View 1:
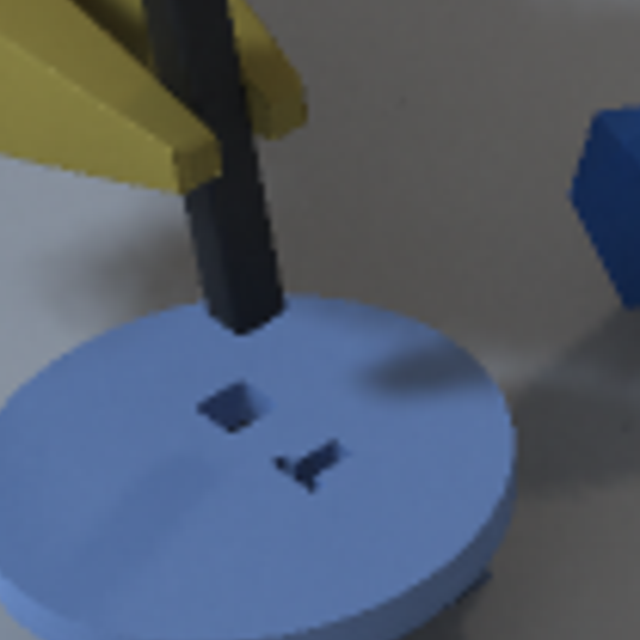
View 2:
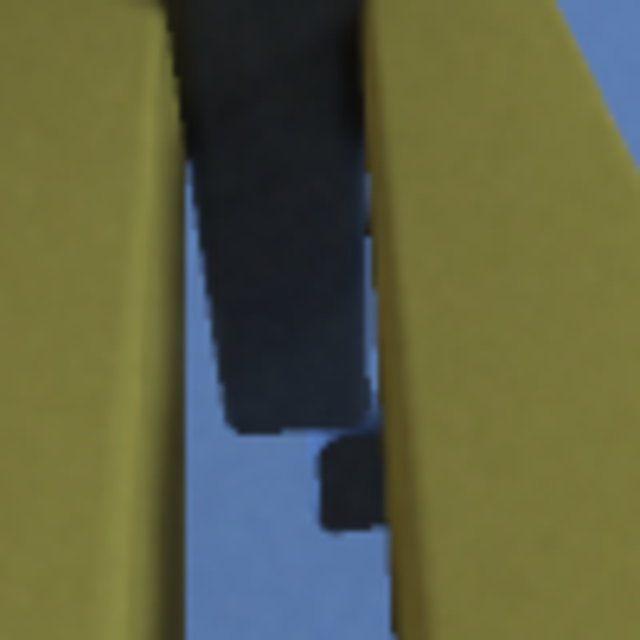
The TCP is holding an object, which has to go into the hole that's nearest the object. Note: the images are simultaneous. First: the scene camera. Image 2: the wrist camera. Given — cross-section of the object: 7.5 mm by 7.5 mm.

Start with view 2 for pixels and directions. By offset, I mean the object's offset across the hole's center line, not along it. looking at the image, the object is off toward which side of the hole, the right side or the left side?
the left side
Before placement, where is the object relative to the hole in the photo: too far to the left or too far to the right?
It's too far to the left.
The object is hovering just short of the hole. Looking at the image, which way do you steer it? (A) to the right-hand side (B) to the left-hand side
A
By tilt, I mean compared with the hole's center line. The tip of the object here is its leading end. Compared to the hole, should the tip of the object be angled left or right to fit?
Right.
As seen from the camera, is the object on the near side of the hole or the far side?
far
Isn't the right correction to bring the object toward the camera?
Yes
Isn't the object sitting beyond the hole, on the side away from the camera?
Yes
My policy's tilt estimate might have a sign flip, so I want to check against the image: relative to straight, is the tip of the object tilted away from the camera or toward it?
The tip is tilted toward the camera.
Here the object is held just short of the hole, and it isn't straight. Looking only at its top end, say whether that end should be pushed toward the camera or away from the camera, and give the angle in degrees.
Toward the camera, 1.8°
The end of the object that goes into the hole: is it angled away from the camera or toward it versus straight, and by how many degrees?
Toward the camera, 1.8°
